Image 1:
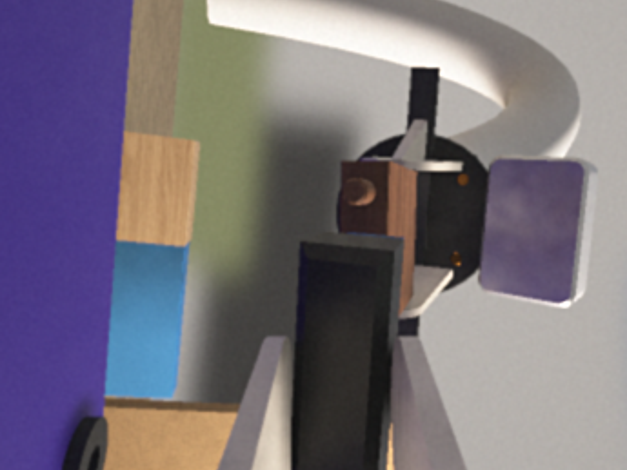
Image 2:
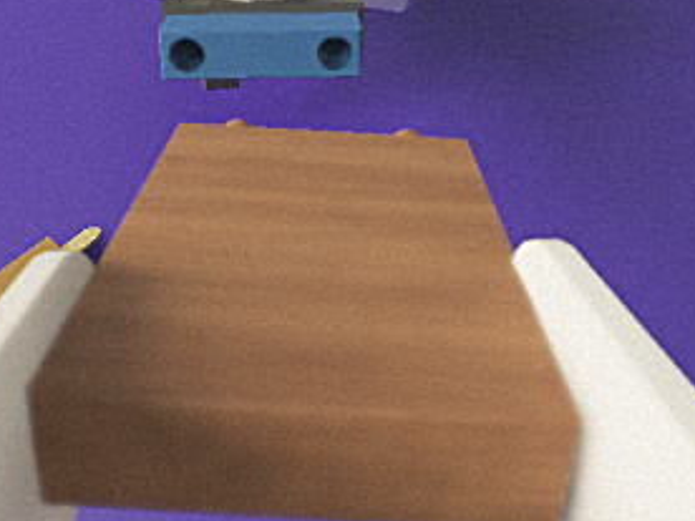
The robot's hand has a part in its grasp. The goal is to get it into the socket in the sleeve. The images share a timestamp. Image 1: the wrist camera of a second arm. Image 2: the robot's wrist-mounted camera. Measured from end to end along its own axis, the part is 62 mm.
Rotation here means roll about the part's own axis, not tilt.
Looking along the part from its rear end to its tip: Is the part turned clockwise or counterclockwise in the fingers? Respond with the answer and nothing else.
clockwise

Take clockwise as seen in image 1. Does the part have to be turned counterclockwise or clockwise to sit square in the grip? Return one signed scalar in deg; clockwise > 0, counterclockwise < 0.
3.3
